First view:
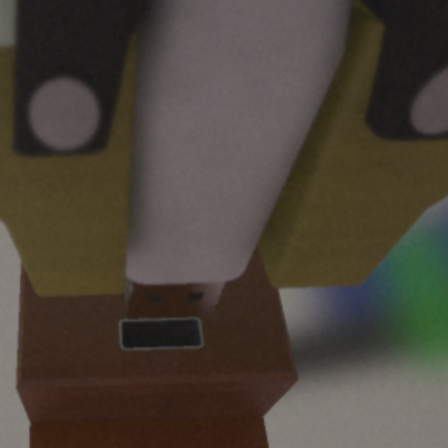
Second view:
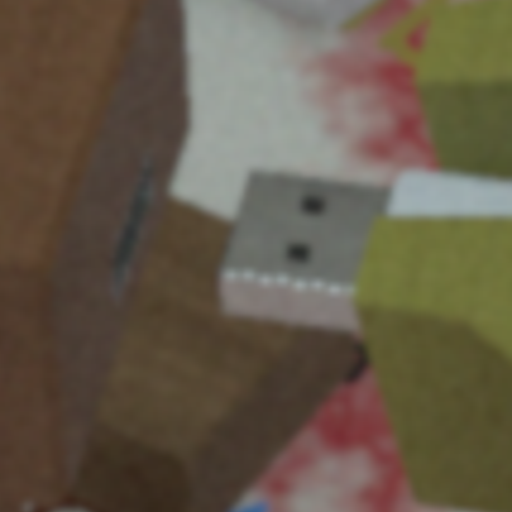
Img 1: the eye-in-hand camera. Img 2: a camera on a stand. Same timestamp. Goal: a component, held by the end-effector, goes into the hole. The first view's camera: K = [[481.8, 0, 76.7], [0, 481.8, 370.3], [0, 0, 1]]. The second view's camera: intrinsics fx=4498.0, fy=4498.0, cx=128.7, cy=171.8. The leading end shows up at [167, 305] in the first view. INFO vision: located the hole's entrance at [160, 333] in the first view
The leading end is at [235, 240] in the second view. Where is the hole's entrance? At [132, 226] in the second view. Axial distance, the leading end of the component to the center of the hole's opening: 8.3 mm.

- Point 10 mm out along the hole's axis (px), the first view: [169, 299]
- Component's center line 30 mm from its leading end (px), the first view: [212, 120]
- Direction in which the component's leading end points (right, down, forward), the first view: [0.04, 0.41, 0.91]
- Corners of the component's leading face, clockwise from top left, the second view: [250, 167], [252, 207], [219, 314], [216, 273]
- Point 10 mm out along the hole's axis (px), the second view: [256, 243]
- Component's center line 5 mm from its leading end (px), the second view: [297, 248]
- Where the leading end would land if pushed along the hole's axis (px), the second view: [132, 226]
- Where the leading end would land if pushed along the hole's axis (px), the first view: [160, 333]
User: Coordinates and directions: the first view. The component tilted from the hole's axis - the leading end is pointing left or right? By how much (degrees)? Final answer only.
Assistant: 0 deg
